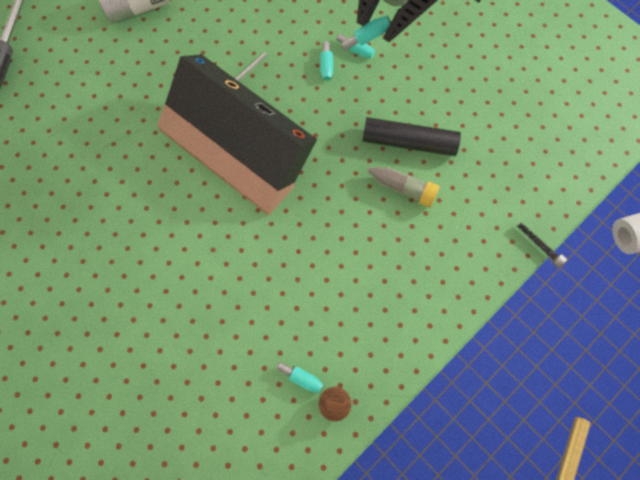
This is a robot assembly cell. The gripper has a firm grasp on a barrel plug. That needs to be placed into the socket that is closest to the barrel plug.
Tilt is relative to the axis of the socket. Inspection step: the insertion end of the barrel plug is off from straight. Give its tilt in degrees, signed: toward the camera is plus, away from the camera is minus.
-6°
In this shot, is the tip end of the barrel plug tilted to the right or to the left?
It's tilted to the left.
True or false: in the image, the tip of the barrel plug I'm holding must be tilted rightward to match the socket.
True
